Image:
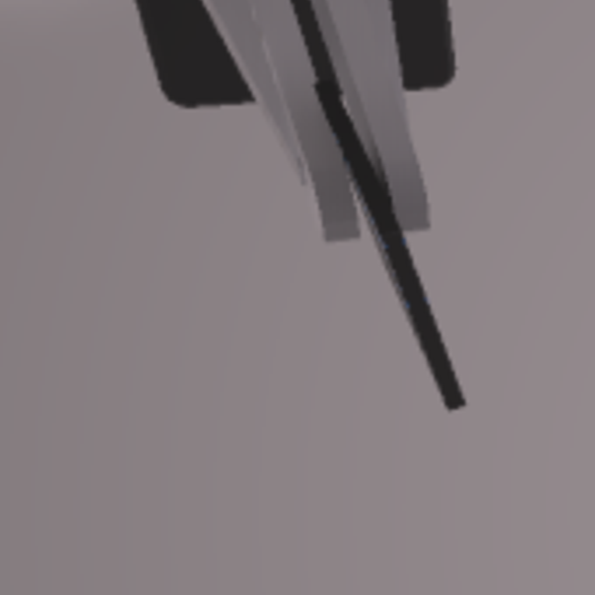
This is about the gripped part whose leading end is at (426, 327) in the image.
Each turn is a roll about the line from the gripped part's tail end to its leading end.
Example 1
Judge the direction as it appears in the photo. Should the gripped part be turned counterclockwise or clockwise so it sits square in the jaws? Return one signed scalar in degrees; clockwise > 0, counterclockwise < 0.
9

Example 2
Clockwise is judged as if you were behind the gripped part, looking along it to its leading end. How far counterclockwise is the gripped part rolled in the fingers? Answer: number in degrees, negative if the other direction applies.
-9

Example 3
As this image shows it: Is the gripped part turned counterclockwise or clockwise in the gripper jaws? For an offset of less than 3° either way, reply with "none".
counterclockwise

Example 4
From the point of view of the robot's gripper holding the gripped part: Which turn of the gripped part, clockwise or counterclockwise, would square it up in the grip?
counterclockwise
